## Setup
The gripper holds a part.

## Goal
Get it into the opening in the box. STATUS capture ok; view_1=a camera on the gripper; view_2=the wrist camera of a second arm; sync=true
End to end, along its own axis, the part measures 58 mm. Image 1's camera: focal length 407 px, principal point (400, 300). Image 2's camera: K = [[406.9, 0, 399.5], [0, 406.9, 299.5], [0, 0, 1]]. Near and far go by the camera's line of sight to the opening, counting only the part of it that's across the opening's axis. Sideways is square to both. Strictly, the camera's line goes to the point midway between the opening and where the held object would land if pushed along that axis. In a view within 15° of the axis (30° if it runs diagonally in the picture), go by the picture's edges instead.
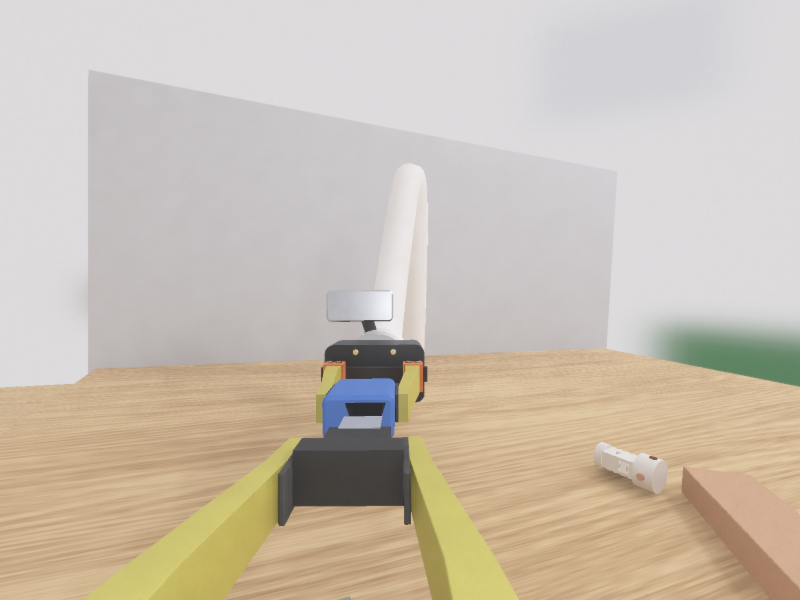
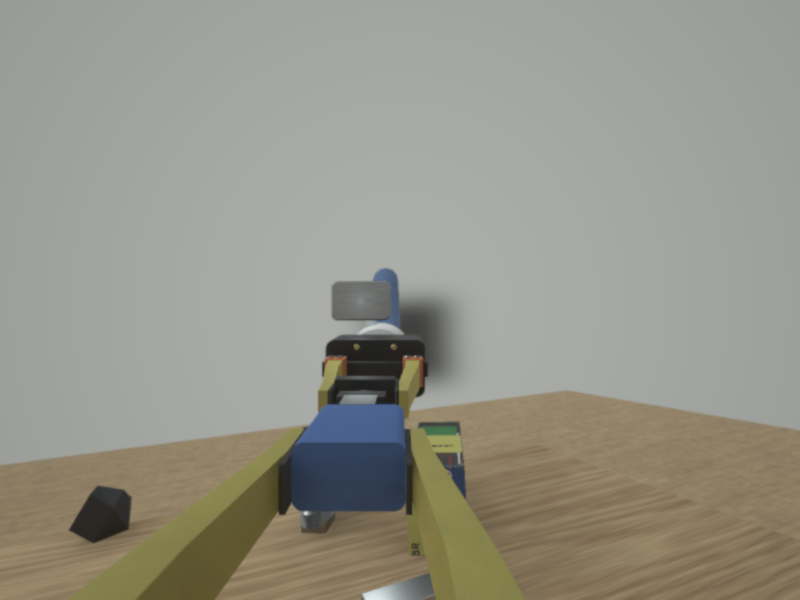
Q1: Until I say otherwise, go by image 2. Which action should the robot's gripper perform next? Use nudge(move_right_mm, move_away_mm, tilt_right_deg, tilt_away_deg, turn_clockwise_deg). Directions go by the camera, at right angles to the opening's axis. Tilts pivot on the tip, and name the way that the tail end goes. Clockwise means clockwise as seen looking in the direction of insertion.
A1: nudge(0.5, -0.6, 0, 0, 0)
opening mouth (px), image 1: (365, 415)
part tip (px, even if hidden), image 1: (363, 427)
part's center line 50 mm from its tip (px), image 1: (351, 468)
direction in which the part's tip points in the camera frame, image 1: [0.00, 0.01, 1.00]
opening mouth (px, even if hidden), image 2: (354, 425)
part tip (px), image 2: (357, 414)
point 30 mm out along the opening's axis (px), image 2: (360, 408)
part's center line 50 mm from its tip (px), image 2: (365, 393)
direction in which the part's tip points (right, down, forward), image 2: [0.00, 0.00, -1.00]
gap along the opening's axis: 20.3 mm
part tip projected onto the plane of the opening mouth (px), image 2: (352, 426)
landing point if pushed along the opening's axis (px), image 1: (366, 416)
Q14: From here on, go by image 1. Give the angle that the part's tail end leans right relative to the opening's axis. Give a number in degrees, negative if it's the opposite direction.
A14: 0
